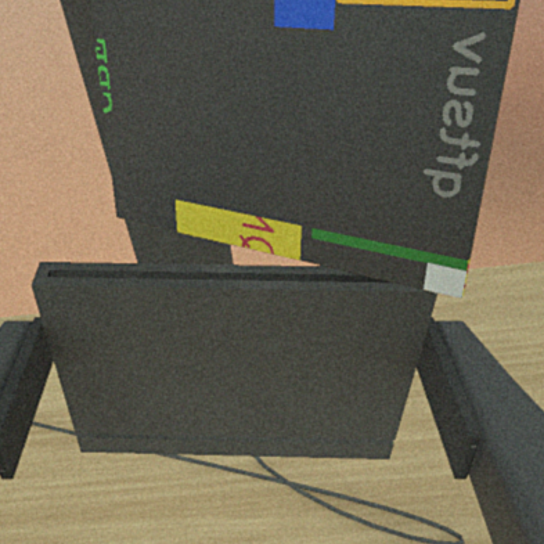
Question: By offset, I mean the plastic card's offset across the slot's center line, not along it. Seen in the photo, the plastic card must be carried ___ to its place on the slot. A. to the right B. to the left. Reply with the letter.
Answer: B
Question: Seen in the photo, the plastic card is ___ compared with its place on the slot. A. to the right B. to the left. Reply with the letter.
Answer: A
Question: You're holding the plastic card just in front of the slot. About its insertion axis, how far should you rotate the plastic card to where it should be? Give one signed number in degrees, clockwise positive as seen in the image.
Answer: -30°
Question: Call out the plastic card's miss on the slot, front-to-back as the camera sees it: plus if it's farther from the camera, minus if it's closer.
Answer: -1.3 mm
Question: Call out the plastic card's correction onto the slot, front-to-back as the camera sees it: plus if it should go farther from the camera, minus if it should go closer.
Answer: +1.3 mm
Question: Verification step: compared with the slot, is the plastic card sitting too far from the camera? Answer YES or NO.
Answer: NO
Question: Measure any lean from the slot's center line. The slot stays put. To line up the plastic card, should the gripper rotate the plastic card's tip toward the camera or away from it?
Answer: Rotate the tip 14° away from the camera.
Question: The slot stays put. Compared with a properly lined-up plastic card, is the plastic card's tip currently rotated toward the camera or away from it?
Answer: The tip is rotated 14° toward the camera.
